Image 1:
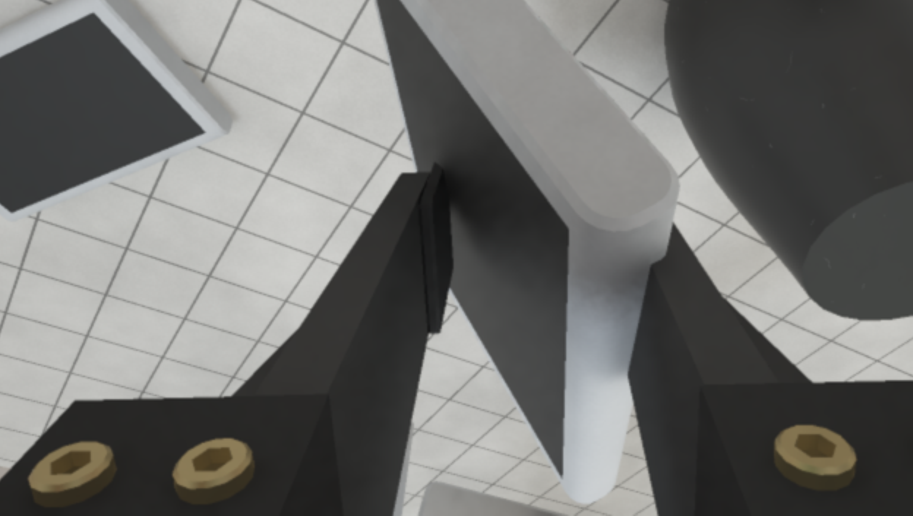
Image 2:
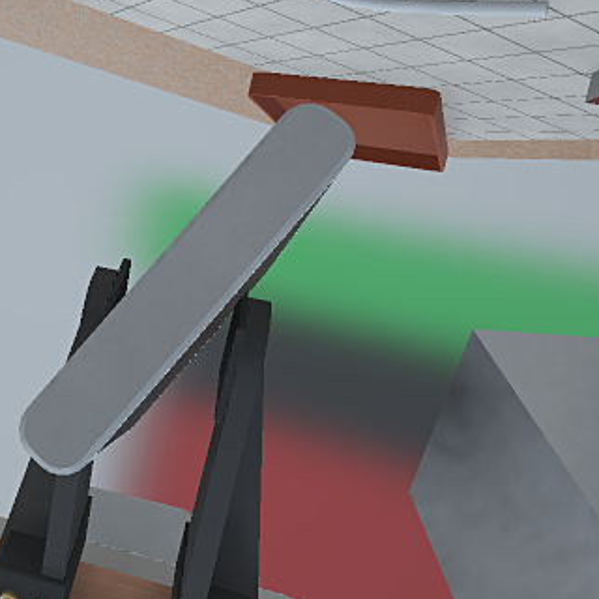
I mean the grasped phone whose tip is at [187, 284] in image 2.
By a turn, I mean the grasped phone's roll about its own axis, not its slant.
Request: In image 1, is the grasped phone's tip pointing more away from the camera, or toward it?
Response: Away
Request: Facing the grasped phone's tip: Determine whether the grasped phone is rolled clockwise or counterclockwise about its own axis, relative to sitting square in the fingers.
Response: Clockwise
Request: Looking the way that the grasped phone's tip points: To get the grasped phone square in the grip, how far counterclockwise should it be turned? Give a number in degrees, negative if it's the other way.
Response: -29
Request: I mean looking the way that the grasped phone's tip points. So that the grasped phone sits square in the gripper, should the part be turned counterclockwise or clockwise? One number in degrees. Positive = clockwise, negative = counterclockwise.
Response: 29
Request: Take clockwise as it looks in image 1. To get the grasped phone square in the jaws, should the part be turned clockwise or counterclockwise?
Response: Clockwise
